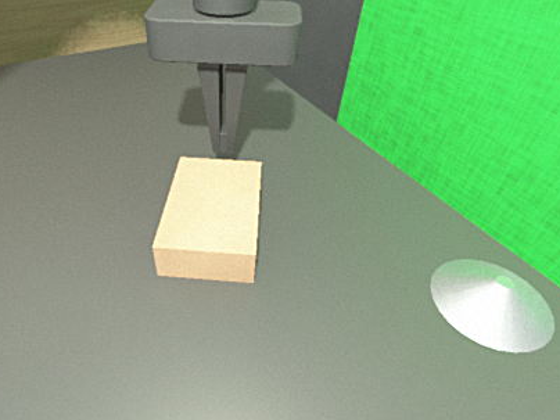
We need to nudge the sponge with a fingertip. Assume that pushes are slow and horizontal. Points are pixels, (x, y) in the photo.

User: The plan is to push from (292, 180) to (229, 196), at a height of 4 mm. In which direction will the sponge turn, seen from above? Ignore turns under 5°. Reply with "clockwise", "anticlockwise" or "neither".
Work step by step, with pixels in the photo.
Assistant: In the photo, it goes mostly left.
The center of mass is at (213, 214). Projected to the push's height, it's at (213, 224).
The push's line passes above the center of mass.
Pushing left, above the center of mass, turns it counterclockwise.
Answer: anticlockwise
